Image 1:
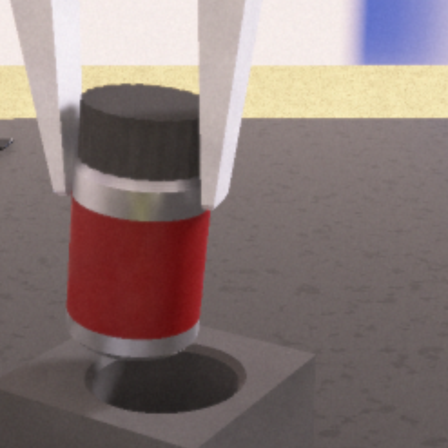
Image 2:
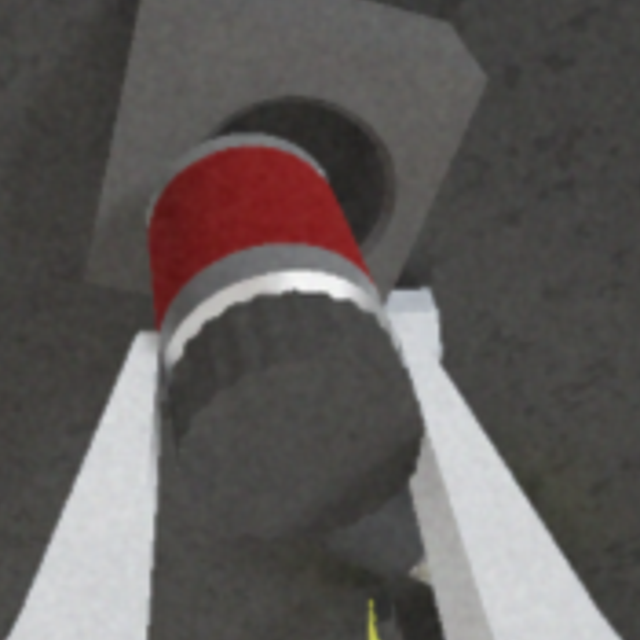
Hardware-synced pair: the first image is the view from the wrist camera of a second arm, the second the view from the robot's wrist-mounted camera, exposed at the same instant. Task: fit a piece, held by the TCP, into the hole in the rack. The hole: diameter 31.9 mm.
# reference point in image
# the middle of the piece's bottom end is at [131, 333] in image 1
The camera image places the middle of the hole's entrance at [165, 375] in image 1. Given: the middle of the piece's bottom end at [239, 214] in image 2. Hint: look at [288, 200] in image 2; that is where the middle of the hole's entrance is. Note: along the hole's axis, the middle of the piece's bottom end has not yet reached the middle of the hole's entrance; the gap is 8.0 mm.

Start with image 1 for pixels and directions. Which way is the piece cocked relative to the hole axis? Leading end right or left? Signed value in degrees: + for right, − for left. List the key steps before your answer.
Leading end at [131, 333]
50 mm back along its center line: [148, 110]
If it were straight, that would be at [124, 106]
The difference has a component of 23.6 px right
At about 5.01 px/mm, that's 23.6 / 5.01 = 4.7 mm
Its rear end leans asin(4.7 / 50) = 5° that way, so its leading end points left
Final answer: -5
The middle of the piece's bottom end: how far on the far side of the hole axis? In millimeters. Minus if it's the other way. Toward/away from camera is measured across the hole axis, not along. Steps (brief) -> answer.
Image 1: leading end at [131, 333], hole at [165, 375]
Image 2: leading end at [239, 214], hole at [288, 200]
Let g be the gap along the axis, d the offset away from image 1's camera, and s the offset to the right in image 1
s ≈ -7.1 mm
In image 1 it looks 9.2 mm out along the axis: 0.9 g + 0.44 d + 0.01 s = 9.2
In image 2 it looks 0.9 mm out along the axis: 0.47 g - 0.87 d - 0.16 s = 0.9
Solving: g = 8.0 mm, d = 4.6 mm
Final answer: +4.6
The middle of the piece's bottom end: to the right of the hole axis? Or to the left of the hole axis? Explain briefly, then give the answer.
Leading end at [131, 333], hole at [165, 375]
Gap along the axis ≈ 8.0 mm
Pushed straight in, it lands at [132, 367]
Its miss has a component of 32.6 px left
Scale that way ≈ 4.6 px/mm
Offset = 32.6 / 4.6 = 7.1 mm
Final answer: left
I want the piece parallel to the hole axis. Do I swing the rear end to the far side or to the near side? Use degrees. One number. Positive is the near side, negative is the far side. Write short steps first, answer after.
If it were straight, the piece would be seen about 66° from end-on
It's seen about 63° from end-on
Its rear end leans 66 - 63 = 3° to the near side, so its leading end points to the far side
Final answer: -3
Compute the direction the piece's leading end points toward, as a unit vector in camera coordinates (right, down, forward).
[-0.10, 0.91, 0.40]
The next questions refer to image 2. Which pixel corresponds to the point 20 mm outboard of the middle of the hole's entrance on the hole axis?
[298, 266]
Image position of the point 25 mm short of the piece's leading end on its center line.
[264, 309]
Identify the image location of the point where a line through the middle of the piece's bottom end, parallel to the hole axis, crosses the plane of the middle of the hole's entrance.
[237, 190]
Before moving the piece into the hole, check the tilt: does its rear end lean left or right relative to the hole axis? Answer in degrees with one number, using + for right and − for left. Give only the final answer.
+6
